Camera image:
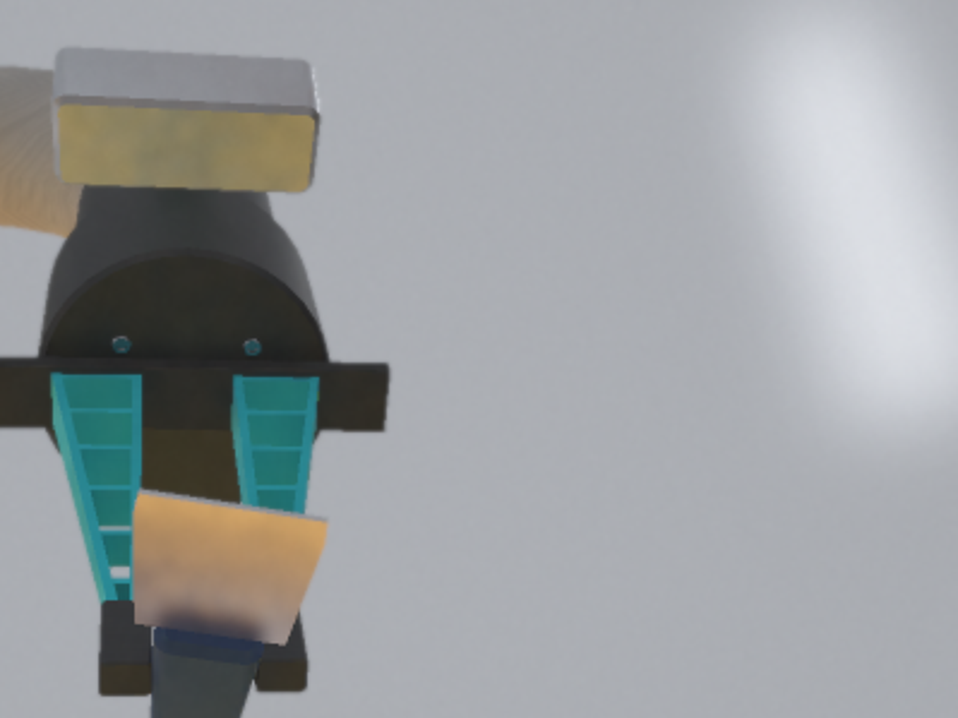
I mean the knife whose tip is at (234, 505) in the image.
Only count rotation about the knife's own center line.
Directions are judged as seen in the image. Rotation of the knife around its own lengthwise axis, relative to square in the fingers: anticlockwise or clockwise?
clockwise
